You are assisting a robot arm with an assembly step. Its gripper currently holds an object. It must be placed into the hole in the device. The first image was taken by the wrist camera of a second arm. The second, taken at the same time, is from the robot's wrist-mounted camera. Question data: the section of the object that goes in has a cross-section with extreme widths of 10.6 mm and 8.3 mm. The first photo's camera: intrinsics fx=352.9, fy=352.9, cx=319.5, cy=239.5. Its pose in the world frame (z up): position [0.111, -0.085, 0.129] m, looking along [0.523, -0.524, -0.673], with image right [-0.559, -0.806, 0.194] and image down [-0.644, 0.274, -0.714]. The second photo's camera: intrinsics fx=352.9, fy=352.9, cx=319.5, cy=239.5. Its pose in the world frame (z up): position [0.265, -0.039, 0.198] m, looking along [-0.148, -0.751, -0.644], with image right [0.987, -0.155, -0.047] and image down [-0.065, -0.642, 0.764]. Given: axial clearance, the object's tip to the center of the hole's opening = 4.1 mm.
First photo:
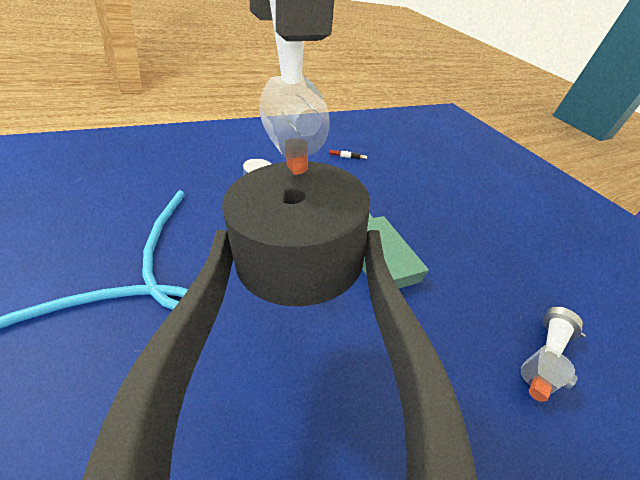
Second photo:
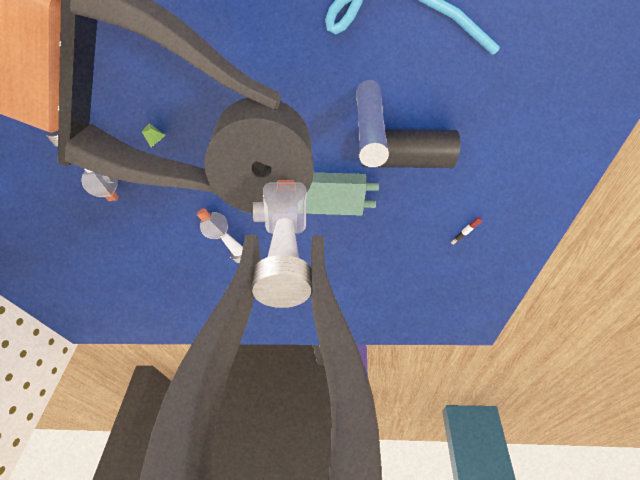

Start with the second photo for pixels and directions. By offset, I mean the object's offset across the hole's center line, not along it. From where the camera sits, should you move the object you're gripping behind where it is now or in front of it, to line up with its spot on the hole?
In front
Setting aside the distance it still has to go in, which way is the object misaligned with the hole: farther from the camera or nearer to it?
Farther
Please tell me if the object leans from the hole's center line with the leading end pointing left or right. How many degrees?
right, 1.1 degrees
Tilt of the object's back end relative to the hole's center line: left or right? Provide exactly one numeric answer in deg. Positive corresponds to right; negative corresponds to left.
-1.1
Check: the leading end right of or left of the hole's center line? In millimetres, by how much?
right, 14 mm
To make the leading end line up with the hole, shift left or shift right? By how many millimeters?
left, 14 mm
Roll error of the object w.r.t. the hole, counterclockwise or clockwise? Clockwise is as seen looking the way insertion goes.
counterclockwise
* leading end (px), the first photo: [296, 168]
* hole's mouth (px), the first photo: [292, 195]
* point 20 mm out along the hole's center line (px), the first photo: [289, 151]
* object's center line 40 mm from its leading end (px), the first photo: [291, 72]
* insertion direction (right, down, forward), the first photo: [0.00, 0.75, 0.66]
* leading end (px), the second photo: [286, 184]
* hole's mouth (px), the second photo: [261, 169]
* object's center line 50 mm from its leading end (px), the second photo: [284, 240]
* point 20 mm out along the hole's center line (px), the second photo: [259, 188]
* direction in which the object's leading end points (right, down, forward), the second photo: [-0.05, -0.64, 0.76]
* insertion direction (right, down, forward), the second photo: [-0.07, -0.65, 0.76]
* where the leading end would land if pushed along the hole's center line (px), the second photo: [286, 180]
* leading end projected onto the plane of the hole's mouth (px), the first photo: [296, 176]
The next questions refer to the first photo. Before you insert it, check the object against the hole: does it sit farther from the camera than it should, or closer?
Farther
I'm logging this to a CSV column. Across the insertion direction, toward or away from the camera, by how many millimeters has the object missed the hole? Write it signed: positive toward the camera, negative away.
-15
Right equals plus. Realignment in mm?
-2 mm
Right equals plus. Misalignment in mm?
2 mm
